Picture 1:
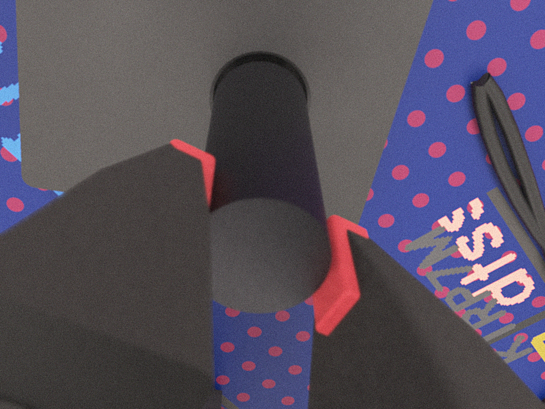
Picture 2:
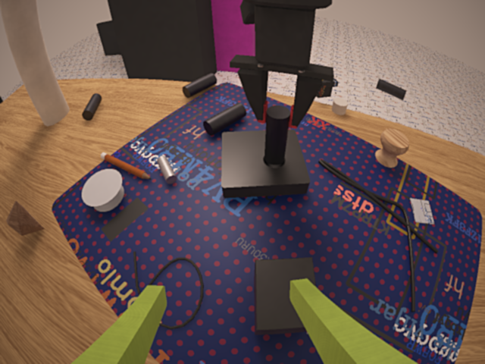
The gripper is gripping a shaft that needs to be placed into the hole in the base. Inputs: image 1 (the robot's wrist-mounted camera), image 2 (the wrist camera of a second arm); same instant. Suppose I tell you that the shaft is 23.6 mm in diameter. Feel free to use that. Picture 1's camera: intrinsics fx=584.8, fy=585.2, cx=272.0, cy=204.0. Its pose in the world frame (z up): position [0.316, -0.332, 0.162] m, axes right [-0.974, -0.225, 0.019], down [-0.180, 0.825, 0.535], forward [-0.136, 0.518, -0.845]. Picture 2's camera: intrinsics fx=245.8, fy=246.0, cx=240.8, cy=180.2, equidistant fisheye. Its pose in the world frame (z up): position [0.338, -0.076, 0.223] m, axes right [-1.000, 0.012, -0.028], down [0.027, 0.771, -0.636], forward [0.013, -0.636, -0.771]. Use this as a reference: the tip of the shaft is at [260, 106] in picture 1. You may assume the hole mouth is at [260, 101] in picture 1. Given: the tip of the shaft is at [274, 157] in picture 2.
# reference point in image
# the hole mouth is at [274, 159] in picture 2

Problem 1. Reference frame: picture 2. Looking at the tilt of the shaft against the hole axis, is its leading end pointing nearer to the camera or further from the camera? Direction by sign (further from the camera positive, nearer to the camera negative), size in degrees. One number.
0
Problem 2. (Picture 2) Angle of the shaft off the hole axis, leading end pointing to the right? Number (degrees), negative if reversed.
0
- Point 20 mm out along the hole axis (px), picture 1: [260, 134]
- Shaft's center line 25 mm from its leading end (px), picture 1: [260, 151]
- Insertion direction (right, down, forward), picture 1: [-0.02, -0.54, 0.84]
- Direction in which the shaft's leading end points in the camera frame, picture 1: [-0.02, -0.53, 0.85]
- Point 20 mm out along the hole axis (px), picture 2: [275, 147]
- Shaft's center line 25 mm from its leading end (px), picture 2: [275, 141]
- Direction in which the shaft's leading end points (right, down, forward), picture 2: [0.03, 0.64, 0.77]
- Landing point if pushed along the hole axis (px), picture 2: [274, 159]
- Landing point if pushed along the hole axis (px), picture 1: [260, 101]
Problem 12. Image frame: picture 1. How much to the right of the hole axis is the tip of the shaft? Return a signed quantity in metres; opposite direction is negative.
0.000
